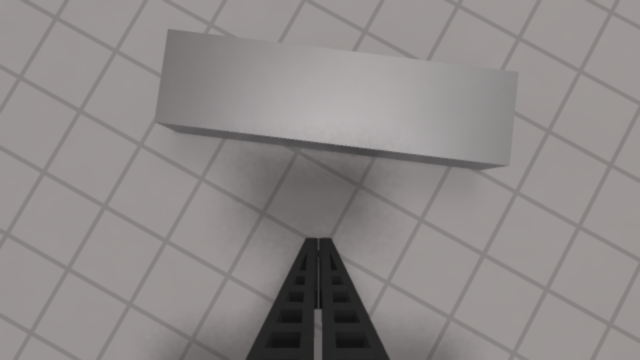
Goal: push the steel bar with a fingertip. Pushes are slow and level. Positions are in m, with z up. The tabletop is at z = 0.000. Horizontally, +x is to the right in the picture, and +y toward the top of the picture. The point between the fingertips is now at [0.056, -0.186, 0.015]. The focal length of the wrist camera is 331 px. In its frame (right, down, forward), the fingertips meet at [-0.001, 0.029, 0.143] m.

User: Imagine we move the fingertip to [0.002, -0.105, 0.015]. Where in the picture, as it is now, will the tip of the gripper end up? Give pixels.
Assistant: [196, 62]

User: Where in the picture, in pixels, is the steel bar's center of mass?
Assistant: [335, 104]

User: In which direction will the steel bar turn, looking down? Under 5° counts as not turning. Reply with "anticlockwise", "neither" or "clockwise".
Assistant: clockwise

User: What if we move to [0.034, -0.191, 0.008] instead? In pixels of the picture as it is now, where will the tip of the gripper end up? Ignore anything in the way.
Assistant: [268, 255]

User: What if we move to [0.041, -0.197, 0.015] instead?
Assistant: [283, 272]

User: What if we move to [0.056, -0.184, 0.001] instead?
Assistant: [318, 238]

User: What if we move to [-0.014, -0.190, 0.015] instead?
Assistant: [154, 255]
